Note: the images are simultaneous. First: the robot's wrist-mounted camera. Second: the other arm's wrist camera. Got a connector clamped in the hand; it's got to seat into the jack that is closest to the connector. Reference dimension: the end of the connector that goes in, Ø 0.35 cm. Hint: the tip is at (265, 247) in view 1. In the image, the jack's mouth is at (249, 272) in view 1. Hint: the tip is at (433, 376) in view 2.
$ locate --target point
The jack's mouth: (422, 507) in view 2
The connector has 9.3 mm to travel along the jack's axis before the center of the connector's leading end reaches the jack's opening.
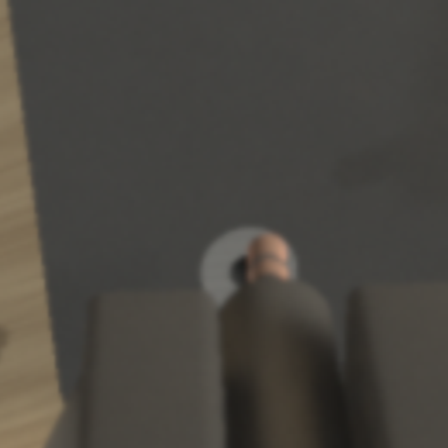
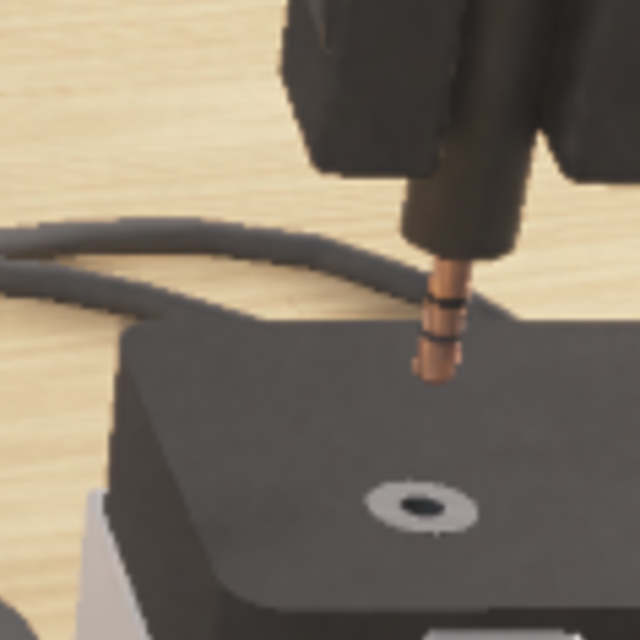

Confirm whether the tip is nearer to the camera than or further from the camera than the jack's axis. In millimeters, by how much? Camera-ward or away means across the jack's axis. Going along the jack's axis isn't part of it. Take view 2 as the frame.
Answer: further, 6.8 mm
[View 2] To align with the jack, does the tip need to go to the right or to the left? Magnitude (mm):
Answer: right, 0.7 mm
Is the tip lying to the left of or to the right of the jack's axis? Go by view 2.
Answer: left
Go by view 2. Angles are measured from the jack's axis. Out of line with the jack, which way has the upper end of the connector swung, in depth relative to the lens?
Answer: Toward the lens
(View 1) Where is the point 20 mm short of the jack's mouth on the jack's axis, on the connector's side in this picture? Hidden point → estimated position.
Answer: (259, 363)
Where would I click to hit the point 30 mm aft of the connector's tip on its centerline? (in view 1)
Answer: (284, 434)
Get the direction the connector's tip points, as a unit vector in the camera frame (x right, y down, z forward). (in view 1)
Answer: [0.01, -0.56, 0.83]
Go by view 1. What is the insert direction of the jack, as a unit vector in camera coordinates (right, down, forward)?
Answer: [0.01, -0.47, 0.88]
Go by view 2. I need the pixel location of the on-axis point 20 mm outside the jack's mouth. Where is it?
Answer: (453, 294)
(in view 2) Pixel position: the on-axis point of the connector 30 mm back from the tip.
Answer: (488, 59)
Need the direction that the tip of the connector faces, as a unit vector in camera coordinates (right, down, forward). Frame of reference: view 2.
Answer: [-0.09, 0.81, 0.58]
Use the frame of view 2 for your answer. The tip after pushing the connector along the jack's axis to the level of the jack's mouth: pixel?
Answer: (419, 472)
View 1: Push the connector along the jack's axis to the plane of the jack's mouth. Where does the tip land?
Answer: (260, 210)
